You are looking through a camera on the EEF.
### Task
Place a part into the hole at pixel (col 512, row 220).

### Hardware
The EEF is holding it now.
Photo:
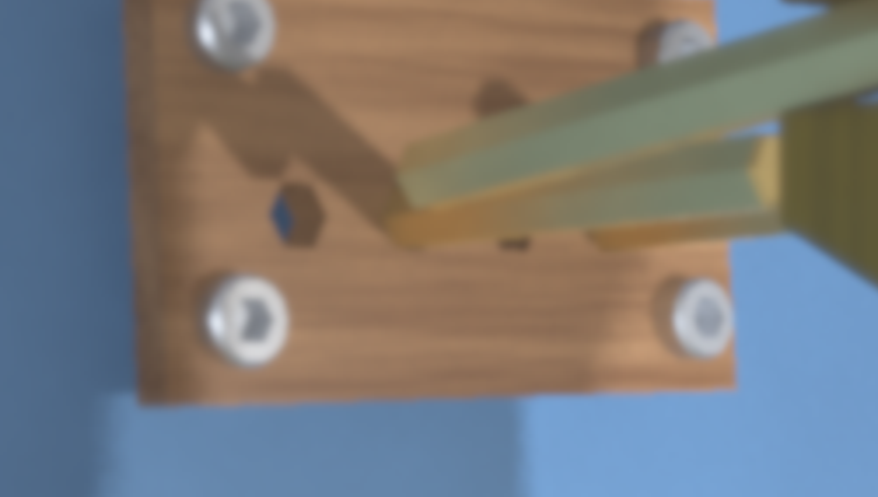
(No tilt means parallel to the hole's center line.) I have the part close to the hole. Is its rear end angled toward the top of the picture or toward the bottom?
Top

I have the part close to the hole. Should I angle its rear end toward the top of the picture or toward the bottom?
Bottom

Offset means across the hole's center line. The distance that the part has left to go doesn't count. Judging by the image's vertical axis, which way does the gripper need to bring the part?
Down

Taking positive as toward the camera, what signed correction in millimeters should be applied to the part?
-17.6 mm

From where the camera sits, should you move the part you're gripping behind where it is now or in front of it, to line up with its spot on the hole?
Behind

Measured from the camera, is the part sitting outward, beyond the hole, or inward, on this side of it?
Inward
